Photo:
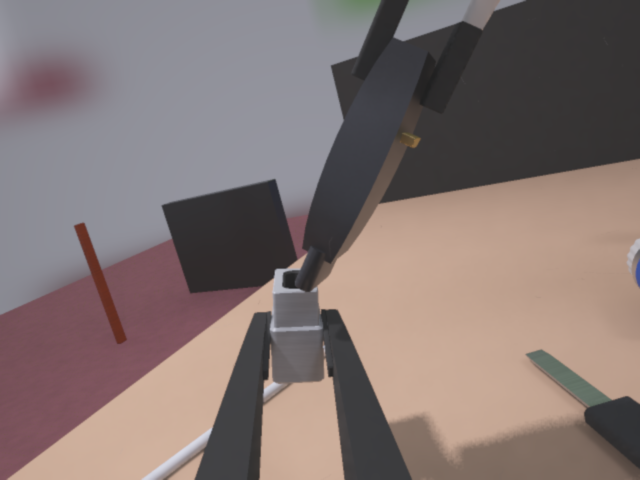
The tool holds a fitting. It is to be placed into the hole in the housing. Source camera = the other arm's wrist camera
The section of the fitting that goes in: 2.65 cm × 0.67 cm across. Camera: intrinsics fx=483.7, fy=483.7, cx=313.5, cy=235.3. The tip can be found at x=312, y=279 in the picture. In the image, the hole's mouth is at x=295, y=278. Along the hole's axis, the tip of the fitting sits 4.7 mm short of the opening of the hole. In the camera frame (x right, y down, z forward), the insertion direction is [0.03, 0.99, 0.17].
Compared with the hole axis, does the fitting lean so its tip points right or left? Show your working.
Tip at x=312, y=279
50 mm back along its center line: x=368, y=154
If it were straight, that would be at x=308, y=141
The difference has a component of 57.9 px right
At about 2.91 px/mm, that's 57.9 / 2.91 = 19.9 mm
Its rear end leans asin(19.9 / 50) = 23° that way, so its tip points left
Final answer: Left

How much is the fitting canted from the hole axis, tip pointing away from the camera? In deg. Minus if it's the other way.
11

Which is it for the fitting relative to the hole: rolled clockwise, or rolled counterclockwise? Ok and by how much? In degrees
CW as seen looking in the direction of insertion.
Clockwise, 23°

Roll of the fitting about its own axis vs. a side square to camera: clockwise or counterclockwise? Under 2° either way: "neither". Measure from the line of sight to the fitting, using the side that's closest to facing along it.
Clockwise

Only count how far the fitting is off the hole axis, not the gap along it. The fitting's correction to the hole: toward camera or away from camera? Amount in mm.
Away from camera, 19.6 mm.

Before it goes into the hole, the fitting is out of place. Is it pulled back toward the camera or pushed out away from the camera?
Pulled back

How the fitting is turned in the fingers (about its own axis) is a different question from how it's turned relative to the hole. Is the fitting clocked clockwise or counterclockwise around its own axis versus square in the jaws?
Clockwise

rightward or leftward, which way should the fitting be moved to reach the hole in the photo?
leftward

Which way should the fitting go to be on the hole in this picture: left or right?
left
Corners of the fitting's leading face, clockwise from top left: x=292, y=285, x=316, y=267, x=330, y=274, x=308, y=293
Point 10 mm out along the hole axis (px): x=294, y=254
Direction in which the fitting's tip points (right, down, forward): [-0.38, 0.87, 0.32]
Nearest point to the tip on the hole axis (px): x=294, y=267
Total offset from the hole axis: 20.8 mm
